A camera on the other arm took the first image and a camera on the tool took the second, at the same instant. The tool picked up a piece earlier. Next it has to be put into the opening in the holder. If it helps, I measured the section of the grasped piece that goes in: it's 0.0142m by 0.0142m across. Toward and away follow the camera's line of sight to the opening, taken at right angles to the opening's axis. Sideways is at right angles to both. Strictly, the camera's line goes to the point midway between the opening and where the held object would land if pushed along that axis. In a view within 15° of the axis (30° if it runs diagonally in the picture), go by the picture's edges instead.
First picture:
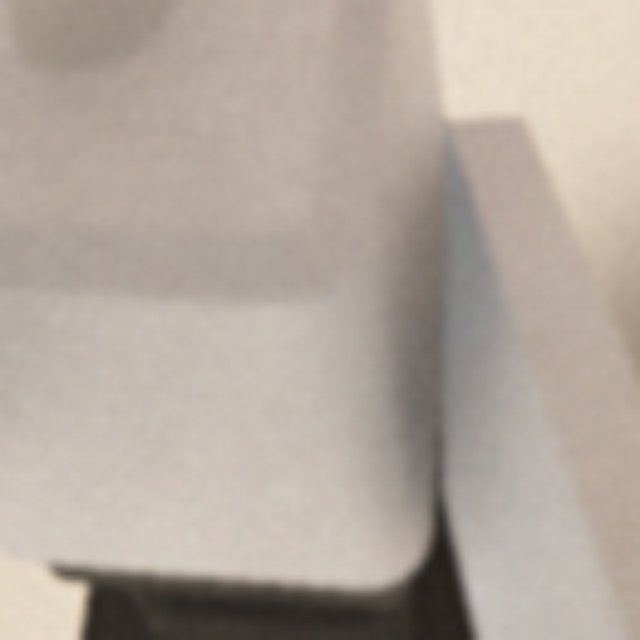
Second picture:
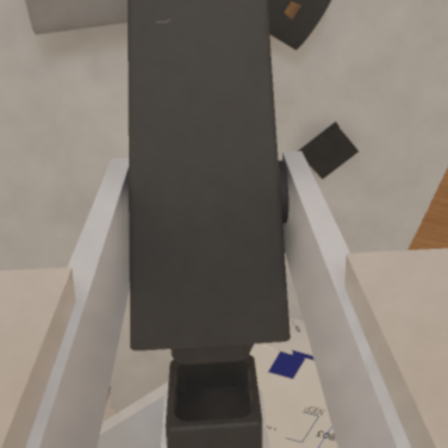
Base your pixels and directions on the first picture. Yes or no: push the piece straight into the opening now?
Yes. It's lined up and straight, so guide it straight in.
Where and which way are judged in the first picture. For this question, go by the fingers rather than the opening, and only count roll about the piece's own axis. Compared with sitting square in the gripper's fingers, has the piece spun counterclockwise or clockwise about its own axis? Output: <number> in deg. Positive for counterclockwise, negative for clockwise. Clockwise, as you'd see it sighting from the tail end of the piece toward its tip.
0
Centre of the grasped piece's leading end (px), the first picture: (274, 490)
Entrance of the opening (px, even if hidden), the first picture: (246, 416)
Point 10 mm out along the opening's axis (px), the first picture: (270, 480)
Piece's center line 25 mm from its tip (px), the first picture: (322, 616)
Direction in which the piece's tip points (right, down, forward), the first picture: [-0.11, -0.54, -0.83]
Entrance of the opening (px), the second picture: (213, 388)
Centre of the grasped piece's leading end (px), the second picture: (211, 335)
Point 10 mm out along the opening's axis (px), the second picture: (211, 343)
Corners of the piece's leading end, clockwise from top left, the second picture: (175, 313), (244, 309), (251, 360), (172, 365)
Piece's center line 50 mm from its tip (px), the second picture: (200, 69)
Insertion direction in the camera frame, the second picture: [0.02, 0.96, 0.26]
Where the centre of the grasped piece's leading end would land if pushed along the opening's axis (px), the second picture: (213, 388)
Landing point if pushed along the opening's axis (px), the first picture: (246, 416)
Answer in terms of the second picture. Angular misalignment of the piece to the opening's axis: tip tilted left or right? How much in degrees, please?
0 degrees
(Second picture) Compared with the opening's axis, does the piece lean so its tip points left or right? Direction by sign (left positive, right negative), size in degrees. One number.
0
